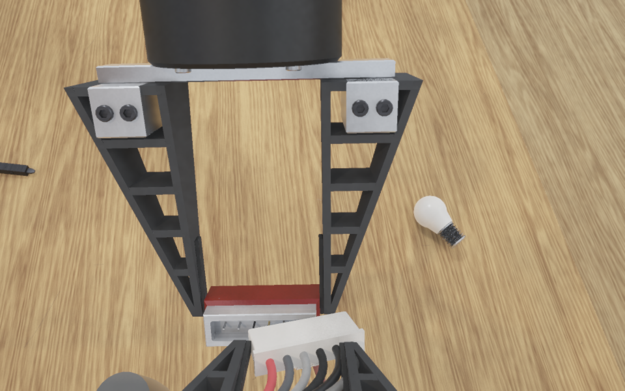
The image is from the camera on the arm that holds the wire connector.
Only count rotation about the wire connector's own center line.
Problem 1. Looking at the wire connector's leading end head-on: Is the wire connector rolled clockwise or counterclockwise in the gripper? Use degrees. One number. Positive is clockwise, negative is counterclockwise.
3
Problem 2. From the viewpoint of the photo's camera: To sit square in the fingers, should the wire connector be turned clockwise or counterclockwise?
Clockwise
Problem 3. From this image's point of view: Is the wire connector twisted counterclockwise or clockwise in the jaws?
Counterclockwise
